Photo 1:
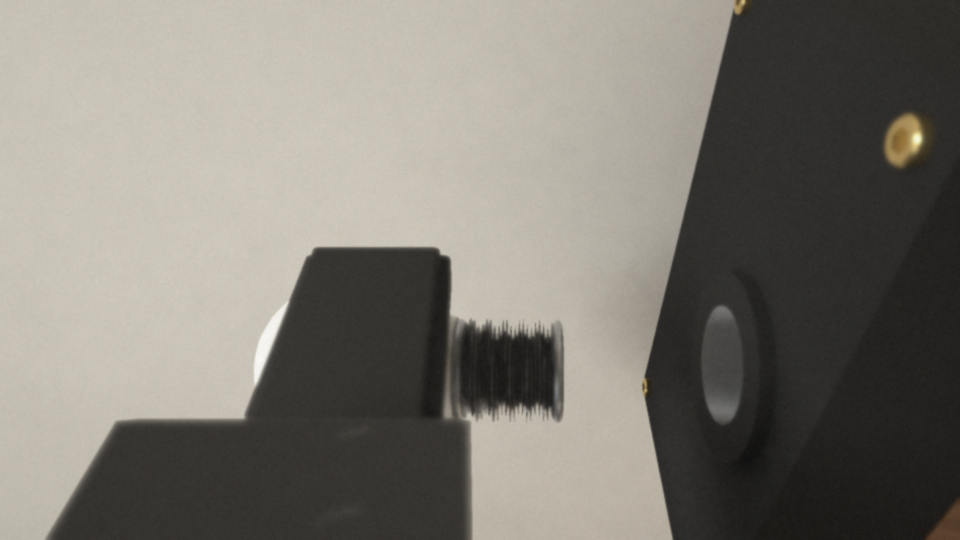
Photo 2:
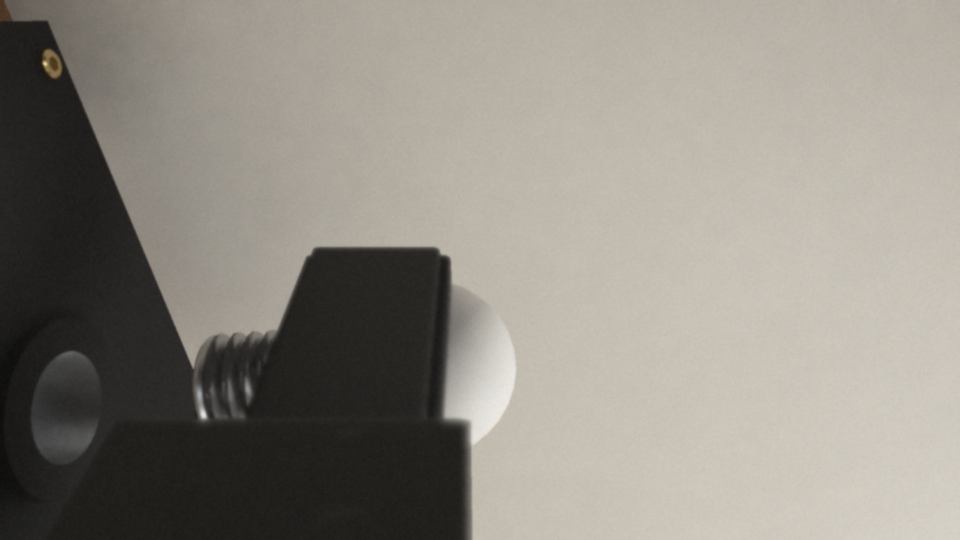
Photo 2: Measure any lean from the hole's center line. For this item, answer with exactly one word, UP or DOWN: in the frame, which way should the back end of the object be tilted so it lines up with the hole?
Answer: DOWN
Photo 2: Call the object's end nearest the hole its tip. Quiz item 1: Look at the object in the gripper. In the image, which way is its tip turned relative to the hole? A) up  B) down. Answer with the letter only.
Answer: B
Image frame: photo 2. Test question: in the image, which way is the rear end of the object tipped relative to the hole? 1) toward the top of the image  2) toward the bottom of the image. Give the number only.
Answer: 1
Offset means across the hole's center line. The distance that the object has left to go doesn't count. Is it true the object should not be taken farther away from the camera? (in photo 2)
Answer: No
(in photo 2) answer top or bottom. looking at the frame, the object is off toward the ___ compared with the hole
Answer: top
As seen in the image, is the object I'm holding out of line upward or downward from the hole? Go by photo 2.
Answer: upward
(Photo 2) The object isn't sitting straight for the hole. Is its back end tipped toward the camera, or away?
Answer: Toward
